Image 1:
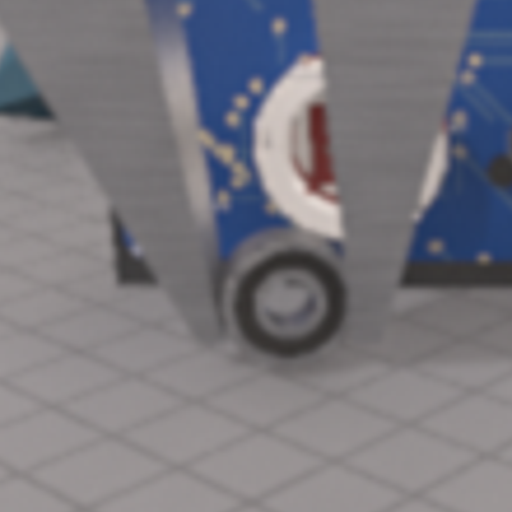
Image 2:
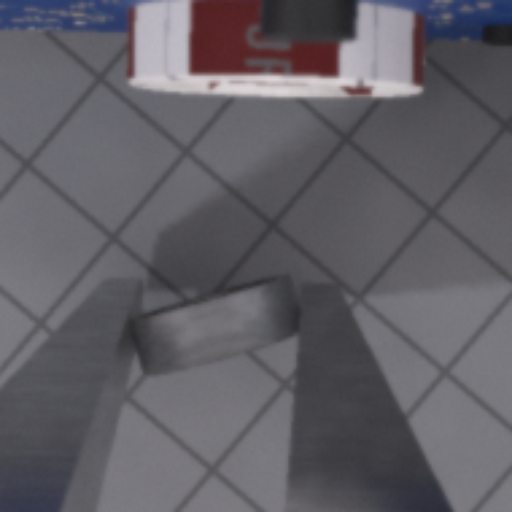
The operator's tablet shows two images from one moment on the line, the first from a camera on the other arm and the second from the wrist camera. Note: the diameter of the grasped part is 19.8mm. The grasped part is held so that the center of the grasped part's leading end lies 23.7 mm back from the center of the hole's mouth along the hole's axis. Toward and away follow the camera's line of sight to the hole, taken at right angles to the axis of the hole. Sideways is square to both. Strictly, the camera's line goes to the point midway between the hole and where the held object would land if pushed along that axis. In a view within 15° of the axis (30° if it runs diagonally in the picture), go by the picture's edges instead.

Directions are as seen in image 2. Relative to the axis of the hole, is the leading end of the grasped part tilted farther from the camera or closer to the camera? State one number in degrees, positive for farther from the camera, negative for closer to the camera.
3
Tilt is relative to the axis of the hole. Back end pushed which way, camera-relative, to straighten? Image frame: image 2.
Away from the camera.
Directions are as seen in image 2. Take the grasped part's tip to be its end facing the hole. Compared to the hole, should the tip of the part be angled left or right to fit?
Right.
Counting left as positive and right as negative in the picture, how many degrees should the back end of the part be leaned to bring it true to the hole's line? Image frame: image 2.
17°
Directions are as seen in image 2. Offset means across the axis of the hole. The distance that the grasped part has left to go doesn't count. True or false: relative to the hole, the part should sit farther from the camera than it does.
False
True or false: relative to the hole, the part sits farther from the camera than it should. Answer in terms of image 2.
True
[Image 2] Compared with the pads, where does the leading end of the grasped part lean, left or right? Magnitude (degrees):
17 degrees left
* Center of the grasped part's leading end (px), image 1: (284, 290)
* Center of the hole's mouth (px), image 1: (350, 151)
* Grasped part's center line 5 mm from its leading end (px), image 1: (289, 301)
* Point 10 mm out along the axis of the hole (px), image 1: (343, 167)
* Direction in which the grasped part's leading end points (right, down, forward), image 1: [-0.27, -0.30, 0.91]
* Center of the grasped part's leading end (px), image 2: (209, 296)
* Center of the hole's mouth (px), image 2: (275, 89)
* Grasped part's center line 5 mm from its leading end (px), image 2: (221, 337)
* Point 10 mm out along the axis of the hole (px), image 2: (273, 184)
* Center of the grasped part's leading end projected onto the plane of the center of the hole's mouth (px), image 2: (214, 95)
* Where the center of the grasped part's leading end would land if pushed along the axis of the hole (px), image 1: (305, 241)
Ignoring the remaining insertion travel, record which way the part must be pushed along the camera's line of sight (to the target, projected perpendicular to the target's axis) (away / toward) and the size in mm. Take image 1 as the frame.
Toward, 17.4 mm
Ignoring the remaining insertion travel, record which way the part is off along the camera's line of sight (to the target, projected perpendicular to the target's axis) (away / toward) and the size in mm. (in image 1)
Away, 17.4 mm
